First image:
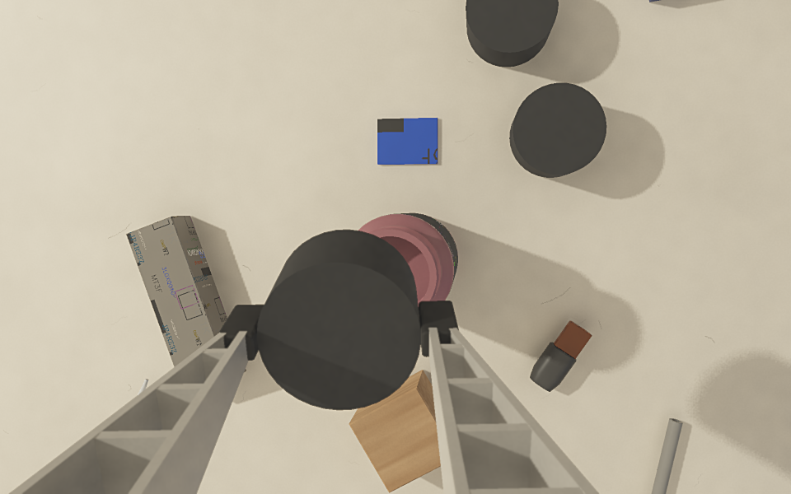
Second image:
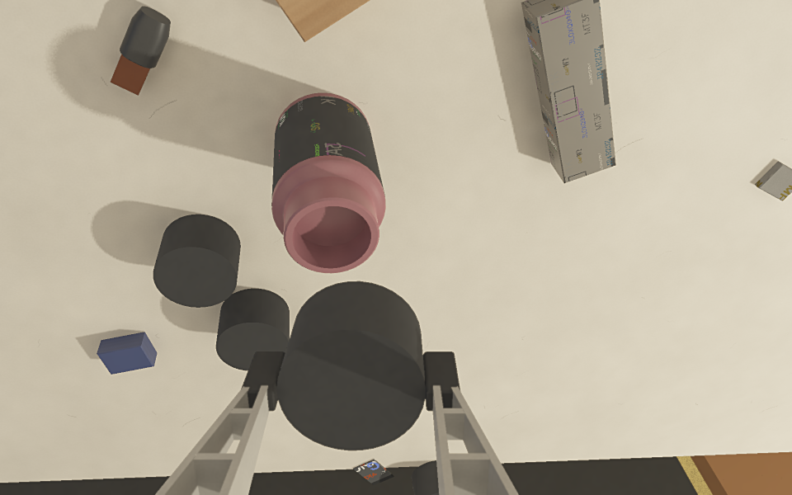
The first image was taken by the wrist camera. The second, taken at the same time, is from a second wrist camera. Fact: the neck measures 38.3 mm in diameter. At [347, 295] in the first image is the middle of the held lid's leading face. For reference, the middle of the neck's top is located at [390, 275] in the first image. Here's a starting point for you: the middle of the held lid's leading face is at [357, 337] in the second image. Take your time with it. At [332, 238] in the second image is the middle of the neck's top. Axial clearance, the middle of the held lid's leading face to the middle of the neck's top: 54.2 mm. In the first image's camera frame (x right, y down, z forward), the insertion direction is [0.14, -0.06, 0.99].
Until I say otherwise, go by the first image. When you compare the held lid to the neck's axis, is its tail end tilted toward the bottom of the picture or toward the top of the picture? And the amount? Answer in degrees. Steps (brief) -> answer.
Leading end at [347, 295]
20 mm back along its center line: [341, 324]
If it were straight, that would be at [331, 306]
The difference has a component of 18.4 px toward the bottom of the picture
At about 3.65 px/mm, that's 18.4 / 3.65 = 5.0 mm
Its tail end leans asin(5.0 / 20) = 14° that way, so its leading end points toward the top of the picture
Final answer: down, 14°
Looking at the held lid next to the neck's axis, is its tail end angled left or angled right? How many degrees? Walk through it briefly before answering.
Leading end at [347, 295]
20 mm back along its center line: [341, 324]
If it were straight, that would be at [331, 306]
The difference has a component of 9.8 px right
At about 3.6 px/mm, that's 9.8 / 3.6 = 2.7 mm
Its tail end leans asin(2.7 / 20) = 8° that way, so its leading end points left
Final answer: right, 8°
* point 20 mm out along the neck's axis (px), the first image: [382, 282]
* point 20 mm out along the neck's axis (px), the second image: [335, 271]
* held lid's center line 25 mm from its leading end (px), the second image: [352, 384]
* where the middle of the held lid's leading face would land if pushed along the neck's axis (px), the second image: [345, 237]
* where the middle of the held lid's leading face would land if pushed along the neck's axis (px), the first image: [376, 275]
